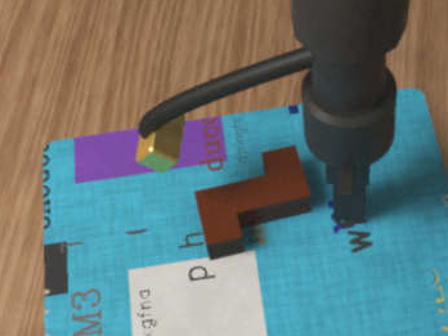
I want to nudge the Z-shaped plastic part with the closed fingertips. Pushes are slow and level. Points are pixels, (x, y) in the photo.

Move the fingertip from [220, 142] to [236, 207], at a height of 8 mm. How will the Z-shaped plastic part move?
It slides, and turns counterclockwise by about 25° (seen from above).
